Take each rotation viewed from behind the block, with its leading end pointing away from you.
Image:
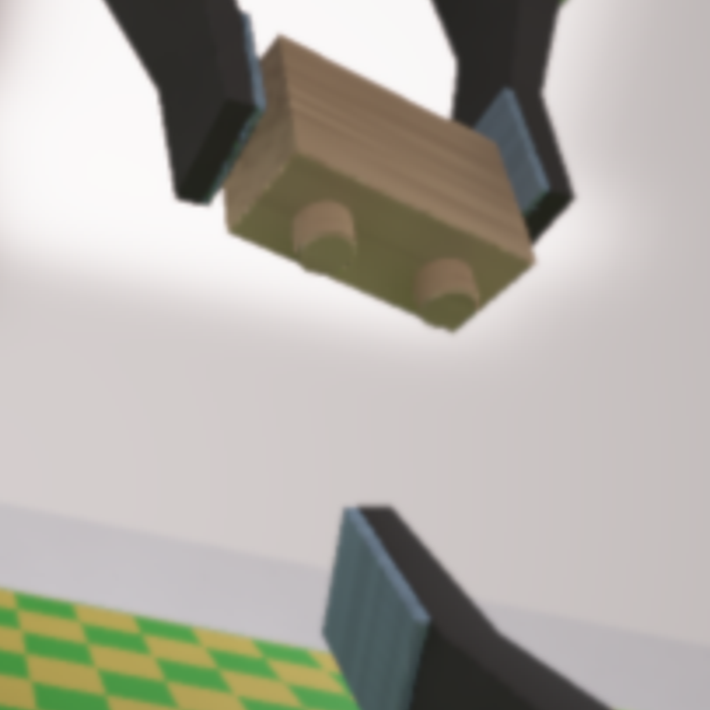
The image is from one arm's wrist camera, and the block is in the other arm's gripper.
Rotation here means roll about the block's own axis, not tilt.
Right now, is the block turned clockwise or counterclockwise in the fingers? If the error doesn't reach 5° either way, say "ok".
Counterclockwise
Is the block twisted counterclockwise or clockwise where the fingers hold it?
Counterclockwise
